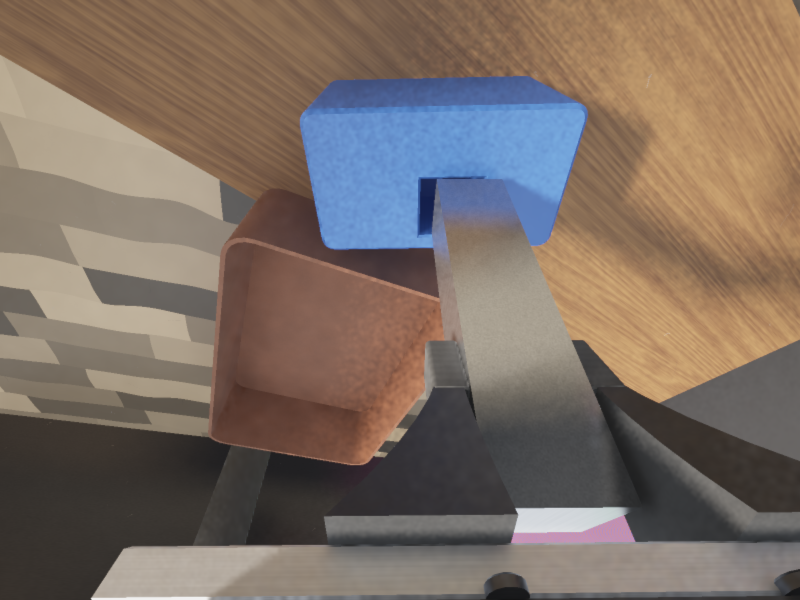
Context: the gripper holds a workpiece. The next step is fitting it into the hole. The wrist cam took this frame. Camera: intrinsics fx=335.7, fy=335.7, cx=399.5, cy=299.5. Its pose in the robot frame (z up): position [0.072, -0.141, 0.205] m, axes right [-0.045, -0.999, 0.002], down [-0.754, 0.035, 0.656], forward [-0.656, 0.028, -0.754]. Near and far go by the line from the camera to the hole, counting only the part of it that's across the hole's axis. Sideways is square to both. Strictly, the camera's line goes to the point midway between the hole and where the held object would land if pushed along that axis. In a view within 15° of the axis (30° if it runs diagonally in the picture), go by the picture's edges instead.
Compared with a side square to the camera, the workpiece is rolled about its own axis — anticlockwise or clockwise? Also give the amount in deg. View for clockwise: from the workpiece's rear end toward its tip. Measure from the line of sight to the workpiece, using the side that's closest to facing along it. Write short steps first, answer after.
Across its tip, its midline runs from (434, 207) to (495, 207)
Square to the camera, that would run from (435, 216) to (495, 198)
So it's rolled about 20° clockwise
Answer: Clockwise, 20 degrees
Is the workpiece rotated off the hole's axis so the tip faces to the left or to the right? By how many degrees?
Right, 2 degrees
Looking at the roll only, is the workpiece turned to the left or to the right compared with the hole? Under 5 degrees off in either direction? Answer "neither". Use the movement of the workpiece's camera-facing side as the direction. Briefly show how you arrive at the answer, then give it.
Across its tip, its midline runs from (434, 207) to (495, 207)
Matched to the hole, that would run from (433, 208) to (495, 207)
So it's rolled about 1° to the right
Answer: neither
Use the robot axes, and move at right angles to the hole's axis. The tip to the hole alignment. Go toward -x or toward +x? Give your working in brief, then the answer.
Move to the right ≈ -6.0 mm, along [0.32, -0.95, 0.00]
Move away from the viewer ≈ -0.1 mm, along [-0.95, -0.32, 0.00]
x: -6.0 × 0.32 + -0.1 × -0.95 = -1.8 mm
Answer: -x
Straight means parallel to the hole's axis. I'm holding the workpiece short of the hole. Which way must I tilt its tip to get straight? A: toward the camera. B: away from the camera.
B
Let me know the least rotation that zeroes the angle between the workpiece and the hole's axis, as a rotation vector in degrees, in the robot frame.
[0, 7, 0]
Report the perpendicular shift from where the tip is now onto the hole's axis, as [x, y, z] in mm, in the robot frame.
[-1.8, 5.8, 0.0]
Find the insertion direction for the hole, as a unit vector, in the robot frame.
[0.00, 0.00, -1.00]
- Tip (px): (464, 207)
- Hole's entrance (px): (450, 208)
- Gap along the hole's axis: 3.1 mm
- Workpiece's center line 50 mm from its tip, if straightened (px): (487, 278)
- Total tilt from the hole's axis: 7 degrees
